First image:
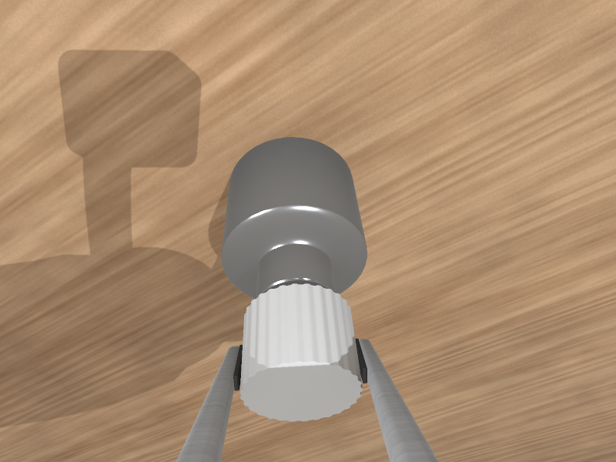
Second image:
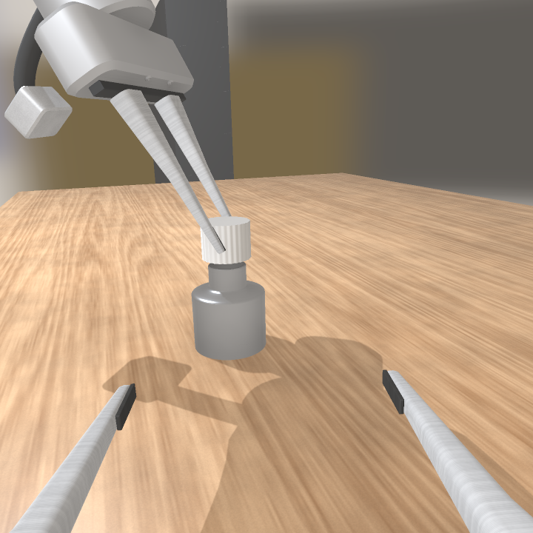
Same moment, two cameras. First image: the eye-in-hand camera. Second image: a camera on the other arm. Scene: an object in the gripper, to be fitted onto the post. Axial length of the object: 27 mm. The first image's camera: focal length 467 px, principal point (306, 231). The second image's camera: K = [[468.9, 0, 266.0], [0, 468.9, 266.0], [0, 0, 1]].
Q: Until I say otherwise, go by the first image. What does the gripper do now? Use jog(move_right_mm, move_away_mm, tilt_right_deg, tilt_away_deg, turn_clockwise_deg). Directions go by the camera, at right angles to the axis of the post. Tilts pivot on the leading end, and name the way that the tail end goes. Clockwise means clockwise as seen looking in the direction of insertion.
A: jog(-0.2, 0.1, 0, 0, 0)
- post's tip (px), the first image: (296, 306)
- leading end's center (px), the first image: (298, 318)
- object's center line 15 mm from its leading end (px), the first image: (299, 357)
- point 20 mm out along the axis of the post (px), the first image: (299, 357)
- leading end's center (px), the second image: (226, 257)
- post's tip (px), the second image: (227, 264)
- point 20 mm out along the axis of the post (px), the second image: (225, 237)
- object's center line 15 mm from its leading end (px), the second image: (225, 237)
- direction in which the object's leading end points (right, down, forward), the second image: [0.02, 0.96, 0.29]
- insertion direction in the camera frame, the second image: [0.02, 0.96, 0.29]
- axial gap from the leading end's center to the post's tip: 5.2 mm
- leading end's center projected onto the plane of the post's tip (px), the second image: (227, 264)
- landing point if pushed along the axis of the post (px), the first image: (297, 305)
